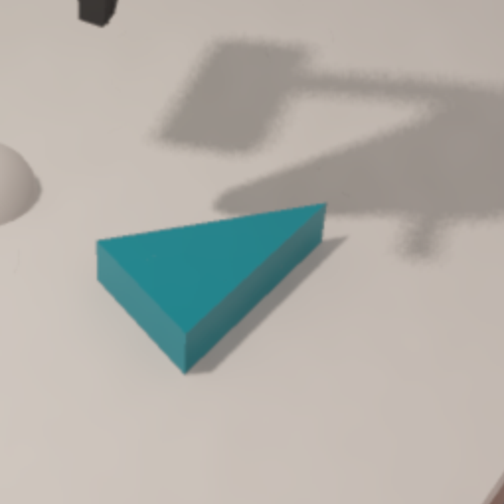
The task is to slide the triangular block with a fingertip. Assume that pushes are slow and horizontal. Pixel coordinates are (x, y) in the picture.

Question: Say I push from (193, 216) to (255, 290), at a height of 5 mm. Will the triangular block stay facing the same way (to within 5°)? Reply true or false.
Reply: false
